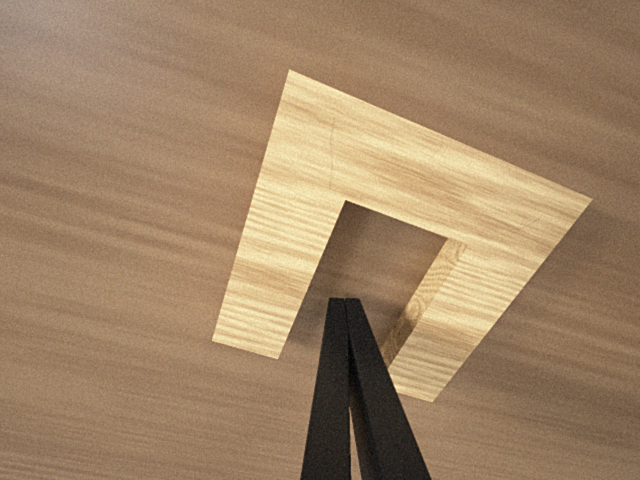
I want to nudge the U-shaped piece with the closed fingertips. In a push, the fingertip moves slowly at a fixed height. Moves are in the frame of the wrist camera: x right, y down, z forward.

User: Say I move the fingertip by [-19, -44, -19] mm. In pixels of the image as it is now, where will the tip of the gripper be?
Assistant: [287, 197]

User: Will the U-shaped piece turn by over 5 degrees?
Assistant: Yes
